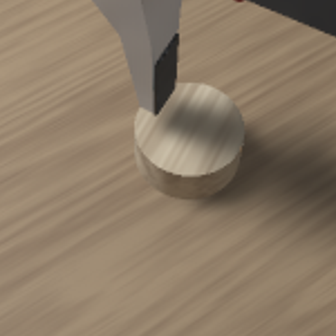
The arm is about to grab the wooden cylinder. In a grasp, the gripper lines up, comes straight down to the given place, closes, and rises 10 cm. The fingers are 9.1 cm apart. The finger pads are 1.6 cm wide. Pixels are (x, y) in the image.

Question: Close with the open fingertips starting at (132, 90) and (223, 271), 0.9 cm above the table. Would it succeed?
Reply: Yes
